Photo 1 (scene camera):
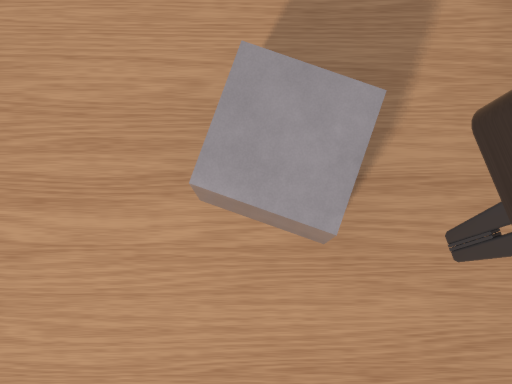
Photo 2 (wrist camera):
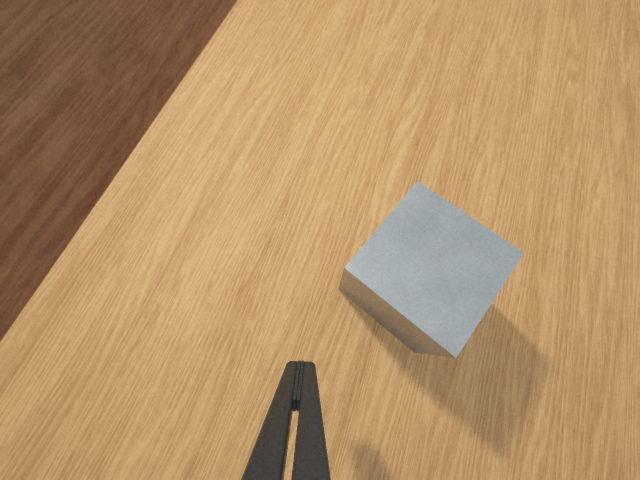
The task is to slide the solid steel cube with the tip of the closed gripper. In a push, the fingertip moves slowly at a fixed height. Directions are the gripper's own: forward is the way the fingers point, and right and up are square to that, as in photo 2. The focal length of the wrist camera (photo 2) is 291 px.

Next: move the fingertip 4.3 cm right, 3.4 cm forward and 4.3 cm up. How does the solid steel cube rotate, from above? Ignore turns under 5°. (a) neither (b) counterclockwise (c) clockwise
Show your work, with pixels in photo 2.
The push goes from (301, 365) to (387, 256).
In photo 2, it goes mostly up.
The center of mass is at (415, 274). Projected to the push's height, it's at (426, 266).
The push's line passes left of the center of mass.
Pushing up, left of the center of mass, turns it clockwise.
Answer: c

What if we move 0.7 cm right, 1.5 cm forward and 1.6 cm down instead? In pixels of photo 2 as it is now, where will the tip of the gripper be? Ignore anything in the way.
(317, 370)

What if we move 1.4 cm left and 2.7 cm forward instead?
(280, 329)
